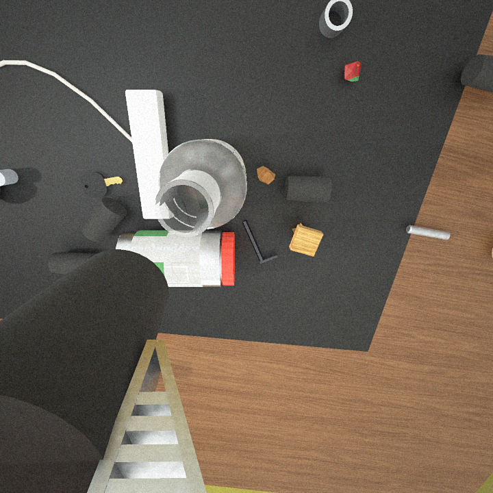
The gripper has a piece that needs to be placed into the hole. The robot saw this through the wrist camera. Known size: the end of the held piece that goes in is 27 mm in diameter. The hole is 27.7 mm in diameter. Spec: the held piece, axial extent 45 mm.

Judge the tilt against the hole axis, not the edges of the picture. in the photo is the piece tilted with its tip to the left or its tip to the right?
left

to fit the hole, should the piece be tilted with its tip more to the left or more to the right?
right

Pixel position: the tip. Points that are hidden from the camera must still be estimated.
[124, 289]

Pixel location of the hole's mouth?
[184, 209]

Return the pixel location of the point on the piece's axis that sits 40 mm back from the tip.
[19, 434]

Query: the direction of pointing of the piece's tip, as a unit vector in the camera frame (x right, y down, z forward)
[-0.04, -0.37, 0.93]

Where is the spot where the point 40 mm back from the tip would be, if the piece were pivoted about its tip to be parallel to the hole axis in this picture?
[11, 434]

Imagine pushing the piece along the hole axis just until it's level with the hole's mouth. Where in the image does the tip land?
[184, 212]

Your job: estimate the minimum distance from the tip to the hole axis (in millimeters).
2 mm
